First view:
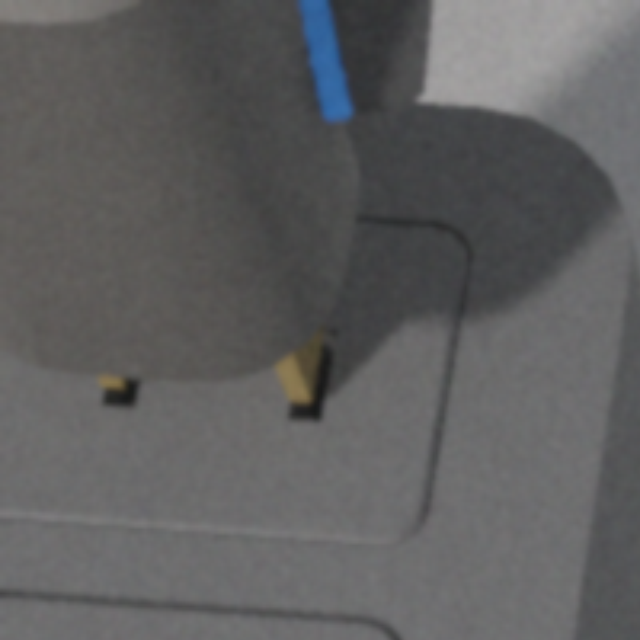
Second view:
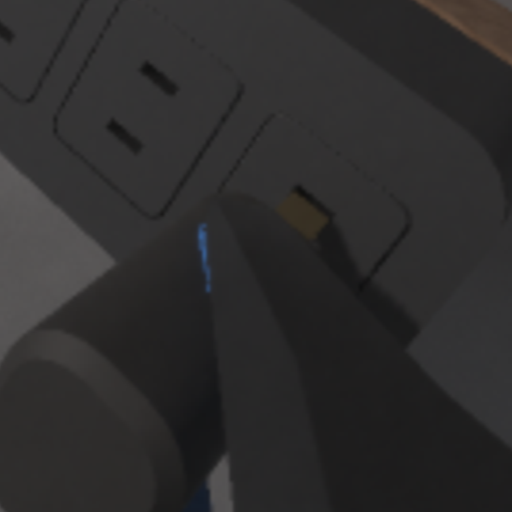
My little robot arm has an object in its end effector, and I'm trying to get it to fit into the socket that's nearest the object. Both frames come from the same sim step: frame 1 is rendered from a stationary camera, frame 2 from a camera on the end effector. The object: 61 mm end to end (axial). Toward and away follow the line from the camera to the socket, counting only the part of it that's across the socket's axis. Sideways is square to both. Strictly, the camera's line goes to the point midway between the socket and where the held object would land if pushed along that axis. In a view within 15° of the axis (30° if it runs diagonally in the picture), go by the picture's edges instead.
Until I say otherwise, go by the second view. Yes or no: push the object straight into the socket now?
Yes. It's lined up and straight, so push it straight in.

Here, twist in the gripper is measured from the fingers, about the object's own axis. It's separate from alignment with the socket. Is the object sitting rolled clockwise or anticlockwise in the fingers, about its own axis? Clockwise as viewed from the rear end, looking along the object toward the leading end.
clockwise
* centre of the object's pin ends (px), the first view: (215, 356)
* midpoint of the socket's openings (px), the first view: (220, 367)
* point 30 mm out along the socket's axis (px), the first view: (124, 136)
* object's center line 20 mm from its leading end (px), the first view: (152, 205)
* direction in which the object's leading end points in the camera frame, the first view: [-0.03, 0.40, 0.92]
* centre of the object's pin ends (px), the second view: (288, 237)
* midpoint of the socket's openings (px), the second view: (290, 233)
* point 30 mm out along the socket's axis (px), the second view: (203, 320)
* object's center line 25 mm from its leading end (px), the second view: (217, 308)
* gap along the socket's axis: 1.4 mm
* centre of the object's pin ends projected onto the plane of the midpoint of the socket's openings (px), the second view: (291, 233)
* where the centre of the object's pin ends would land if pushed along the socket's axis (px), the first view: (219, 366)

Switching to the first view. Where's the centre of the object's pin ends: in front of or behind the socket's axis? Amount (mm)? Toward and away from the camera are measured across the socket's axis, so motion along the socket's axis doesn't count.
0.1 mm behind

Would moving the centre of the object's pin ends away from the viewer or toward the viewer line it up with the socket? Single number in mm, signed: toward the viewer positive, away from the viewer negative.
0.1
